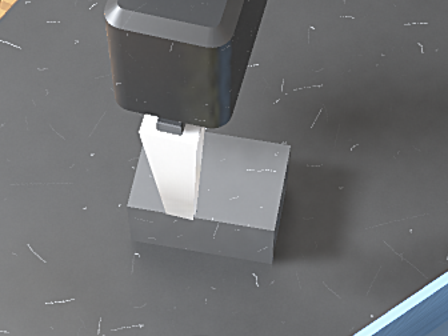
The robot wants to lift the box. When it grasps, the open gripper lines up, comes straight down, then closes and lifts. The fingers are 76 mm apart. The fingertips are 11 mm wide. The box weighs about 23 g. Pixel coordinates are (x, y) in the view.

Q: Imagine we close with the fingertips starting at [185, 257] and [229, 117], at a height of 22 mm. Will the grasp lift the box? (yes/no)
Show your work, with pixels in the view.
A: Way in: clear.
The fingers overlap it by 10 mm from their tips.
Width at the pads: 44 mm
Once gripped, the pads press on it head-on.
Weight: about 23 g
Center of mass: [210, 193], 1 mm horizontally from the middle of where it's gripped
The pads can hold that.
Answer: yes
